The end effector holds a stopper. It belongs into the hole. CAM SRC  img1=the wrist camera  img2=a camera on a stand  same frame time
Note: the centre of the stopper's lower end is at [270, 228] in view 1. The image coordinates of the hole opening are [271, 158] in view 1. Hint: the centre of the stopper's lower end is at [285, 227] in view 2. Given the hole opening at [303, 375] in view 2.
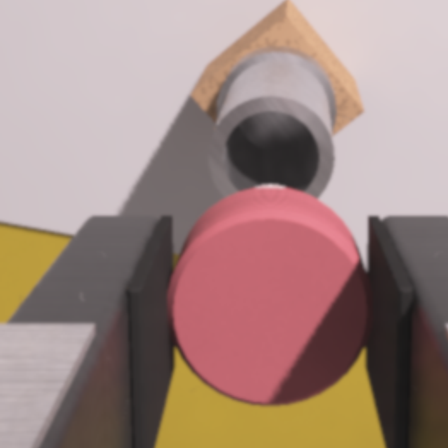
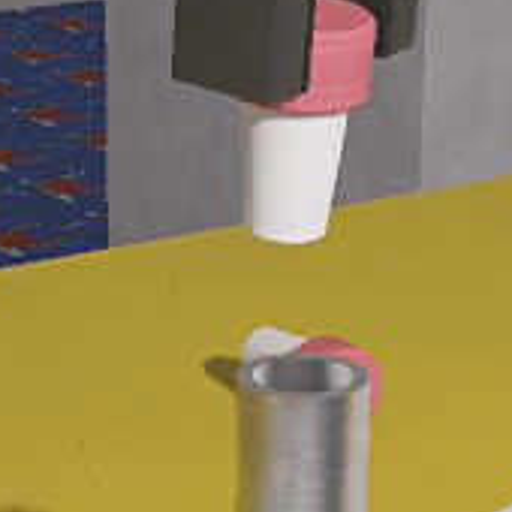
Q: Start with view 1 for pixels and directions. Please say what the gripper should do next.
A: Tilt the stopper's tail end 5 degrees away from the viewer, pivoting on its leading end. Move the stopper 1.1 mm to the left and 4.4 mm toward the viewer. Then guide it straight in.
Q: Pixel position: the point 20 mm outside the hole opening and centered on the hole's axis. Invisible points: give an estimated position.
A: [268, 186]
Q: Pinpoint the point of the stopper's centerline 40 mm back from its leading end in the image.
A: [270, 303]
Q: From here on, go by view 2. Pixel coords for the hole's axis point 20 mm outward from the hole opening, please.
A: [305, 280]
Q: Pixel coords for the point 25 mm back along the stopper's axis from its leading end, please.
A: [295, 105]
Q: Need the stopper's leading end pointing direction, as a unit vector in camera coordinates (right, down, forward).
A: [-0.10, 0.90, 0.43]
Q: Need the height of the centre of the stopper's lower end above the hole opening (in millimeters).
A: 30.3 mm
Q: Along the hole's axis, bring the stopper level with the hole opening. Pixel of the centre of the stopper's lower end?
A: [282, 371]
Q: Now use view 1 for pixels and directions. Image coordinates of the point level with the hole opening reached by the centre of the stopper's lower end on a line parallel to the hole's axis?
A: [274, 178]
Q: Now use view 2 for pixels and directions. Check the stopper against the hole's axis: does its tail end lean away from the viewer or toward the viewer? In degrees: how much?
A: toward, 4 degrees
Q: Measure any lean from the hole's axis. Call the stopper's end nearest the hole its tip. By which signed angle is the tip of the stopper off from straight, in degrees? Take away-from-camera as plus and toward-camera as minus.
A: +4°
